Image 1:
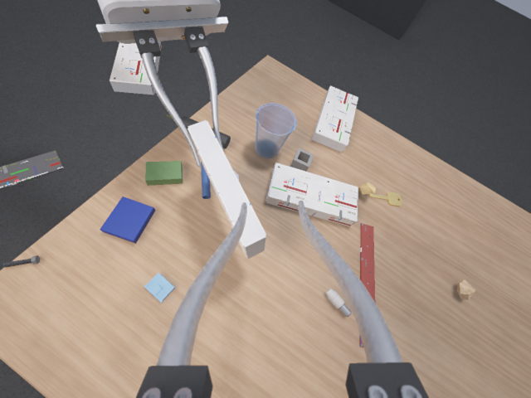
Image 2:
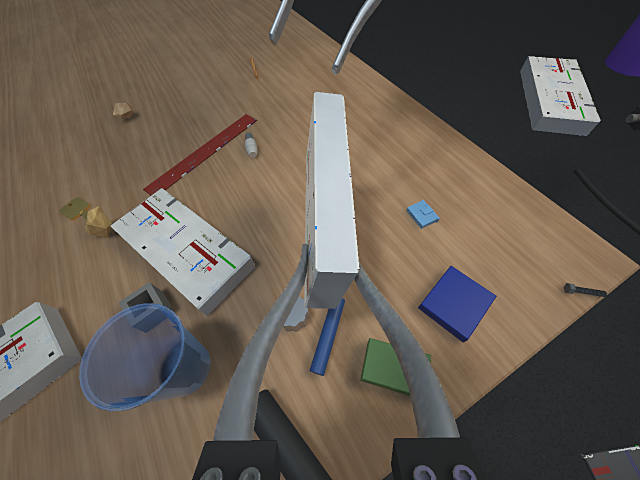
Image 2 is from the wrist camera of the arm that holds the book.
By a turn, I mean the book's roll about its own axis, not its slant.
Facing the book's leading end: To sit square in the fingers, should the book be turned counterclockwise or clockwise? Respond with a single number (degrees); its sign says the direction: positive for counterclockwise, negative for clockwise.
-10
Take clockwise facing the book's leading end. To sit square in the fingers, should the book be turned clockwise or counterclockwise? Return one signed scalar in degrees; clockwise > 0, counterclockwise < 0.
10
